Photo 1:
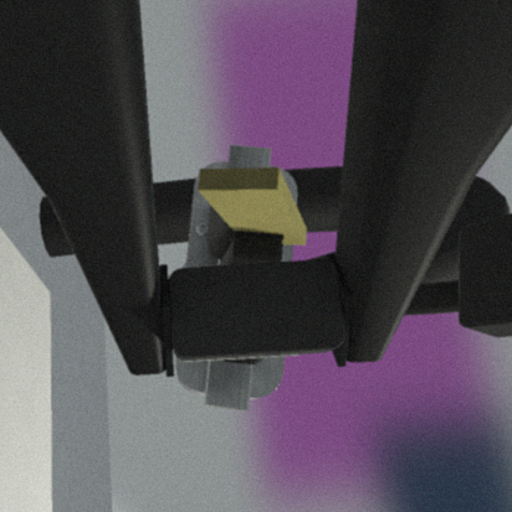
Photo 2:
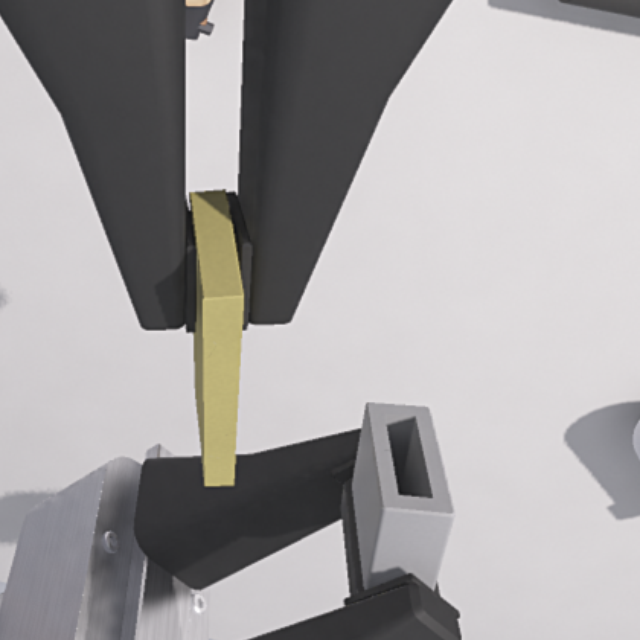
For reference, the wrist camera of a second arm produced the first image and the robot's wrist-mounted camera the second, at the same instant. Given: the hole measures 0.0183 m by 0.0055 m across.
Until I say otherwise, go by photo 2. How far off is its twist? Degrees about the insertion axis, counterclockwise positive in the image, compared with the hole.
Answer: +9
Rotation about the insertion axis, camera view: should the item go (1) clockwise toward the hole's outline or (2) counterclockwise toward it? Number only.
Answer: 1
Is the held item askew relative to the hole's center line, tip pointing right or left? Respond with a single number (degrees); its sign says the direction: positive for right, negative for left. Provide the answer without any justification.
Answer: -2
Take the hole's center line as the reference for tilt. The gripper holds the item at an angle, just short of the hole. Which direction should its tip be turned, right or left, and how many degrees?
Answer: Right, 2 degrees
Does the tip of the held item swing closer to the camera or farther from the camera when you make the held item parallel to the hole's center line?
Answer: Closer
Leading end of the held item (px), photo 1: [237, 178]
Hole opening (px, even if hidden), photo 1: [238, 330]
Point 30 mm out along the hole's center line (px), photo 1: [228, 344]
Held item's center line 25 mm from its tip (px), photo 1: [257, 208]
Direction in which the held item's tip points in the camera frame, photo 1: [-0.33, -0.16, -0.93]
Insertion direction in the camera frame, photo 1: [-0.05, -0.18, -0.98]
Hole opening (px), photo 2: [407, 453]
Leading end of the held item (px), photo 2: [213, 438]
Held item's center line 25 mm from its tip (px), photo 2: [214, 367]
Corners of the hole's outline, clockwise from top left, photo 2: [384, 413], [415, 416], [433, 498], [398, 495]
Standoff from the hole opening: 2.7 mm
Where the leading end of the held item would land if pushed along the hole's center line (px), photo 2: [213, 448]
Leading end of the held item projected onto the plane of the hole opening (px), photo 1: [238, 174]
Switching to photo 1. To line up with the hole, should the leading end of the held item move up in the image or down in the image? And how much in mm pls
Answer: 33.8 mm down
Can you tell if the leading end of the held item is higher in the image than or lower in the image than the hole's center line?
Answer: Higher
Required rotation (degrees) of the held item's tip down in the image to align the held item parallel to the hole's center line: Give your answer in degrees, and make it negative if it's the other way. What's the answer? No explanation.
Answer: -1
